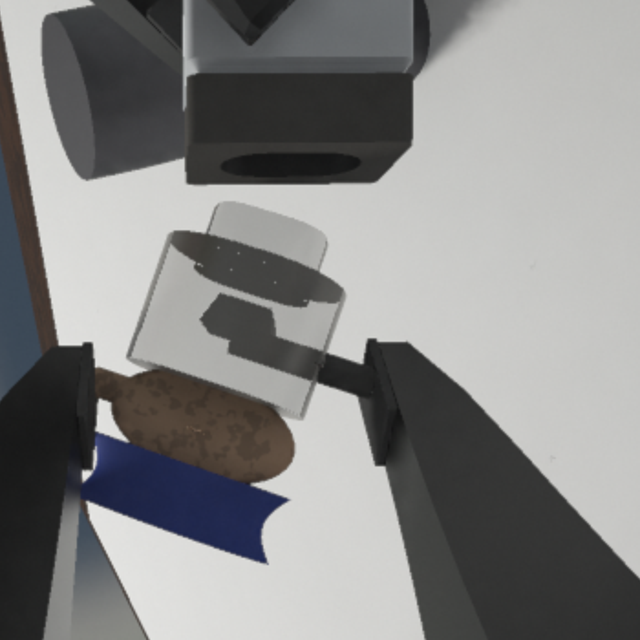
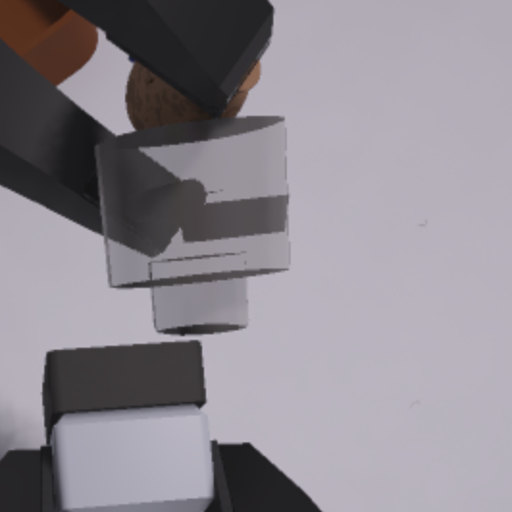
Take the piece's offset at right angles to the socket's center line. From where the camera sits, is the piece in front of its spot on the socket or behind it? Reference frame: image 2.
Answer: behind

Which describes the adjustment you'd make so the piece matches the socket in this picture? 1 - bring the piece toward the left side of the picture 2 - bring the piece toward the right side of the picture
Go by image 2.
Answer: 1

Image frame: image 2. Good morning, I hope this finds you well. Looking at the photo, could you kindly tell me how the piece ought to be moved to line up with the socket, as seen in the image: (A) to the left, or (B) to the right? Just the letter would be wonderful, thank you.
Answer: A

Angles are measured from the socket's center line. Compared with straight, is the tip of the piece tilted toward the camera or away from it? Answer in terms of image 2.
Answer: The tip is tilted 20° away from the camera.
